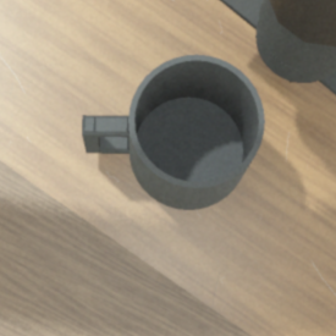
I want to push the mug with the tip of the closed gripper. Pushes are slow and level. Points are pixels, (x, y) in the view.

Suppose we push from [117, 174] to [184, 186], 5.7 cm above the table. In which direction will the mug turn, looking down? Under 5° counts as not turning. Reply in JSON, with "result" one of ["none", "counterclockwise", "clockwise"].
{"result": "counterclockwise"}
